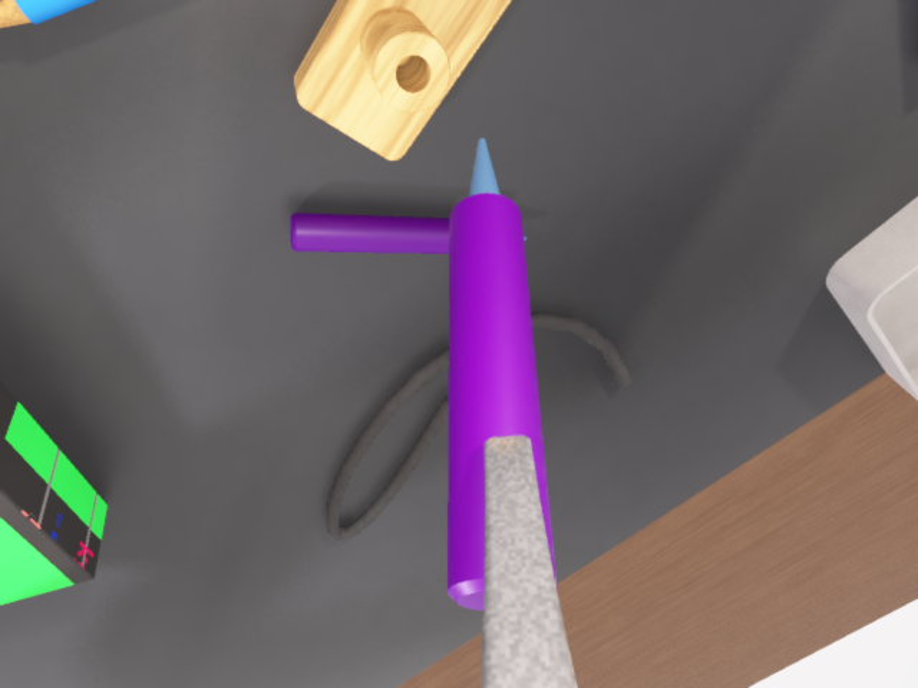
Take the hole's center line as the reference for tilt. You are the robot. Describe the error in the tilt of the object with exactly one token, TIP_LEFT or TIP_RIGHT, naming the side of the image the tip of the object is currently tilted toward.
TIP_RIGHT
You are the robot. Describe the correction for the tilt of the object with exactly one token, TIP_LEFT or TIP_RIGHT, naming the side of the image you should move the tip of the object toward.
TIP_LEFT
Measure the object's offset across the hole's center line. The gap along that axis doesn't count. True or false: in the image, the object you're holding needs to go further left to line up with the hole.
True
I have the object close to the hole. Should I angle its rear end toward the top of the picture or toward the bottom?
Top
